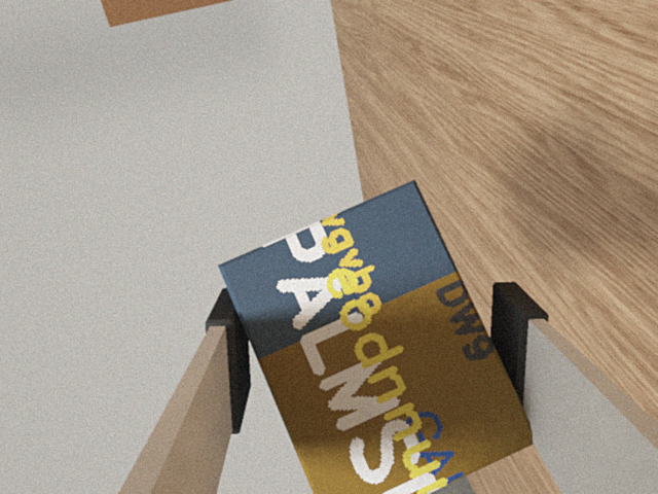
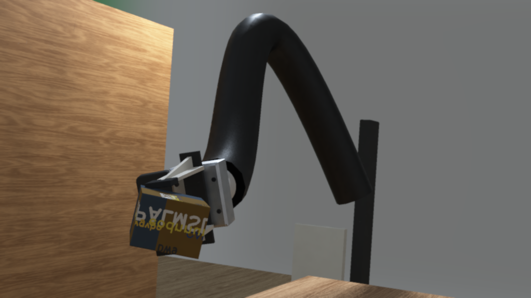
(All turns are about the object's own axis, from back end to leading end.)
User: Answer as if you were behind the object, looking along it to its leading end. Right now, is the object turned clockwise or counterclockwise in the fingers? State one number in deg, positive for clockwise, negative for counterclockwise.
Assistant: -23
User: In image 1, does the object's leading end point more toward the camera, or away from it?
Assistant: away
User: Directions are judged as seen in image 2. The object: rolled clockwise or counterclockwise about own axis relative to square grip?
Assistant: clockwise
